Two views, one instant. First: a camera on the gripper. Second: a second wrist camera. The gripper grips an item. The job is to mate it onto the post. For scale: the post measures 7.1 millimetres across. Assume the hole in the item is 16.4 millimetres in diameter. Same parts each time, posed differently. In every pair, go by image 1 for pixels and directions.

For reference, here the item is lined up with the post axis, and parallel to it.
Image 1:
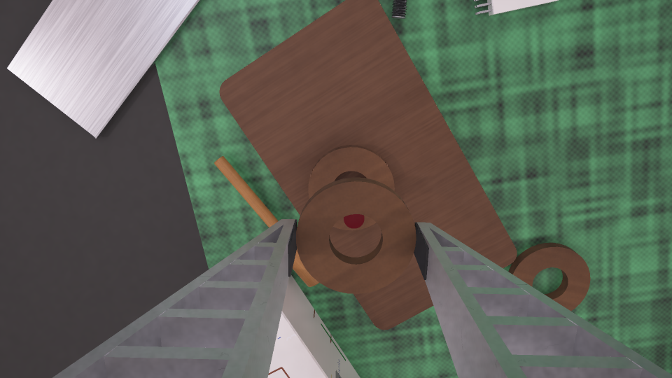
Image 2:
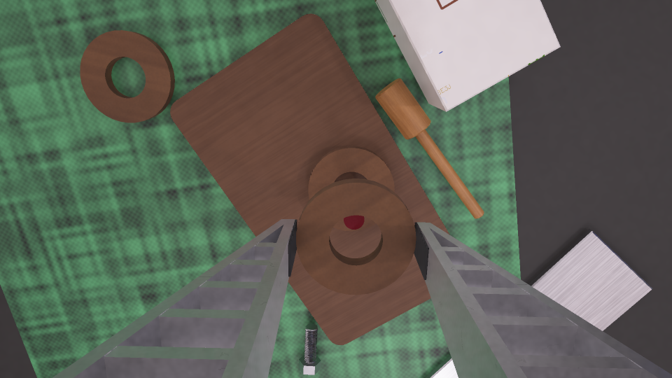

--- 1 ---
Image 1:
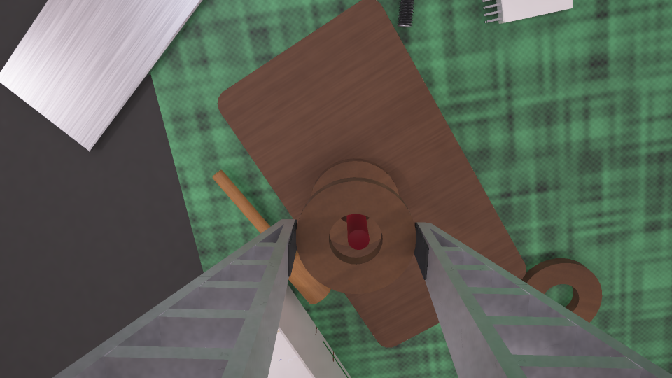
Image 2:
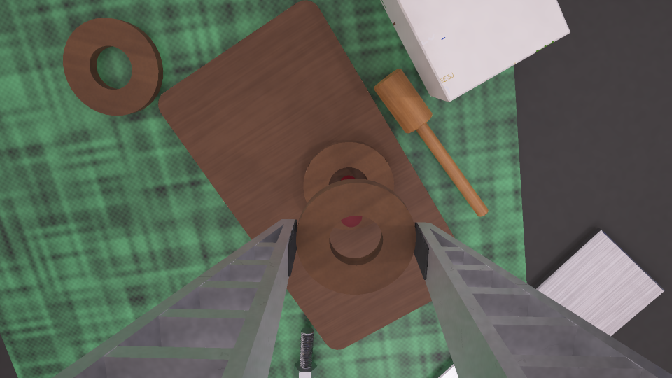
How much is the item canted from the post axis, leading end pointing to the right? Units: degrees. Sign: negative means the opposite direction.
1

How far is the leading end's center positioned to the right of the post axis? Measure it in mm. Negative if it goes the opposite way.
-0.8

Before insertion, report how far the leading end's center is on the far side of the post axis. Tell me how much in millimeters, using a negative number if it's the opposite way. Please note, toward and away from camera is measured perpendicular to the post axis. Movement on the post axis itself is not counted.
-4.3

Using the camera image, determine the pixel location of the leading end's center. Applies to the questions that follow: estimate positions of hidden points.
(355, 233)

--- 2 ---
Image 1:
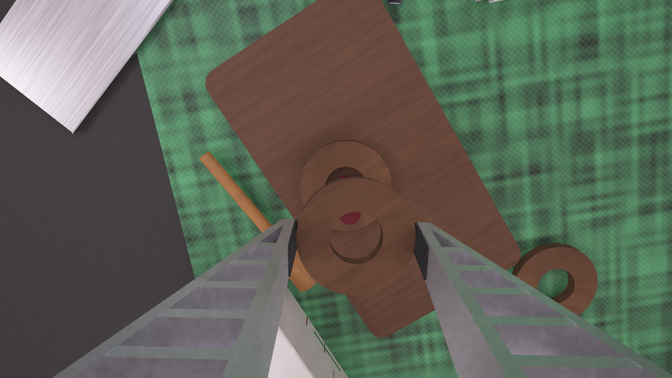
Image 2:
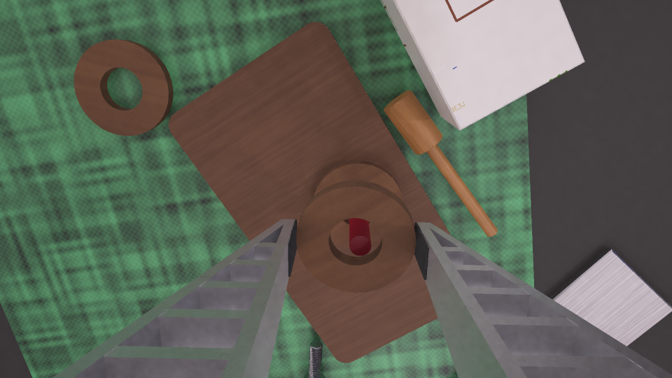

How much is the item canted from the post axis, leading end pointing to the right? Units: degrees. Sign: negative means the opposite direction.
-4

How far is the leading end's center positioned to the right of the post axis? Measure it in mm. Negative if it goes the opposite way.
0.7

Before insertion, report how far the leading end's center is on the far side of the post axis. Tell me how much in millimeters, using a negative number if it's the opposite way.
5.6

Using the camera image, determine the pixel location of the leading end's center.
(354, 233)
